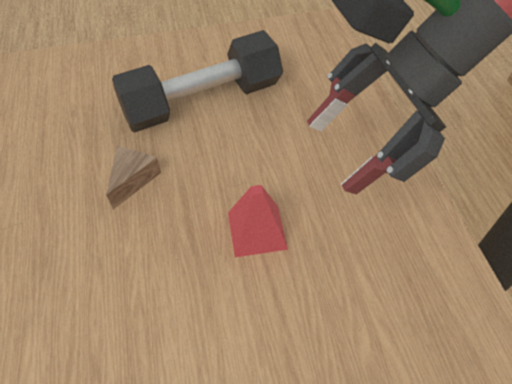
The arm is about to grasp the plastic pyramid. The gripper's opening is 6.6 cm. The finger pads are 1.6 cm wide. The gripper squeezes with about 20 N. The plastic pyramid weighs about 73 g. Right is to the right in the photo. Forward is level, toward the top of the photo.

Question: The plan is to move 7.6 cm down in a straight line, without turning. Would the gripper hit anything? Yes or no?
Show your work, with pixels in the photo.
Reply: Path of the gripper's tip: (330, 156) to (320, 206)
Height above the table: 10.5 cm to 3.0 cm
Nothing is in the way.
Answer: No
